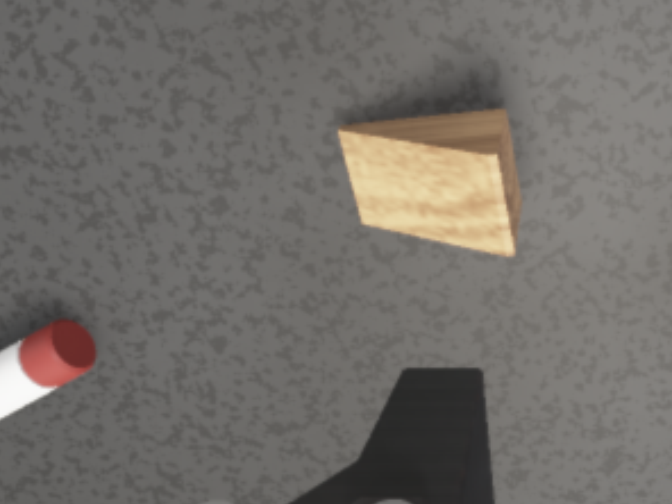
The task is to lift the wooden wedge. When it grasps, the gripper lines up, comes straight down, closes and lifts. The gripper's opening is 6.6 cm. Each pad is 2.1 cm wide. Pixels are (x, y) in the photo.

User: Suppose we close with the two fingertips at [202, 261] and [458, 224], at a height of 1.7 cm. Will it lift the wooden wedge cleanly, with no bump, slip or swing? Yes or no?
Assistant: No
